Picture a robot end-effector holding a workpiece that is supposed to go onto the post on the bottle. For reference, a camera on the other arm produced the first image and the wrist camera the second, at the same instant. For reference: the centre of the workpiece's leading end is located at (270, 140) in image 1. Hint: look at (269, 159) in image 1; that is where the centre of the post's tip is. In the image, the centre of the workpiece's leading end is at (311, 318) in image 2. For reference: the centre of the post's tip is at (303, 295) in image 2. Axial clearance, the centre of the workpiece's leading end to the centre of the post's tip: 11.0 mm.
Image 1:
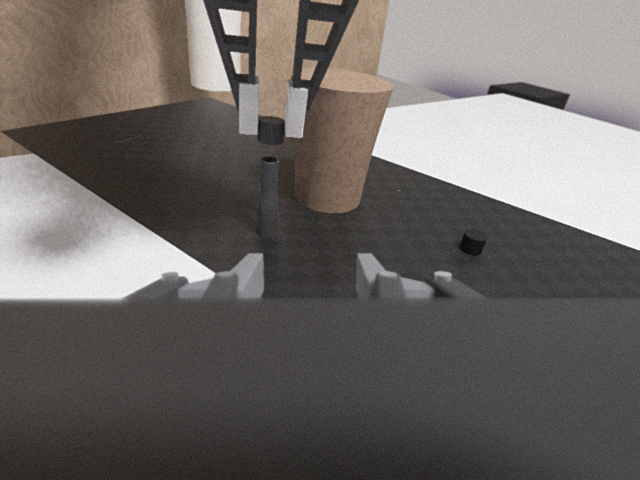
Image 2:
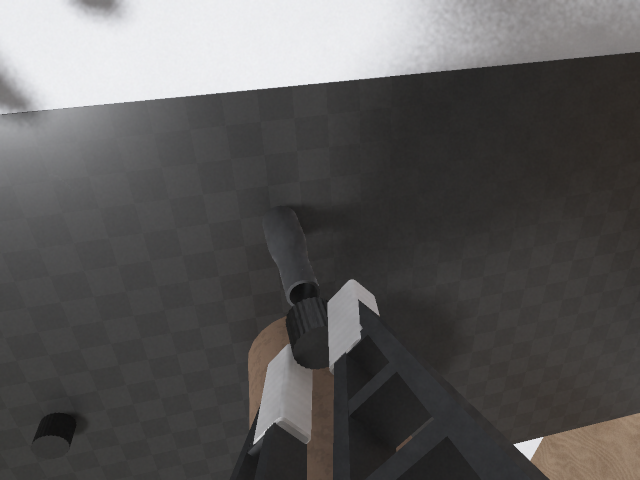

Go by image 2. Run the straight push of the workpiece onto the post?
Yes. It's lined up and straight, so slide it straight on.
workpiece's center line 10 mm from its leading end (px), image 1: (271, 122)
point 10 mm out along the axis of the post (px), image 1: (270, 142)
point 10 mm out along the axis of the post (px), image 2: (310, 316)
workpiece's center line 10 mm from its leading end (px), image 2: (319, 343)
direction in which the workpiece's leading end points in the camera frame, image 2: [-0.22, -0.49, 0.85]
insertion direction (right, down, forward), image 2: [-0.22, -0.47, 0.86]
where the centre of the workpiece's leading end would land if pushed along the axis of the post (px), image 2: (303, 295)
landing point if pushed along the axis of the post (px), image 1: (269, 159)
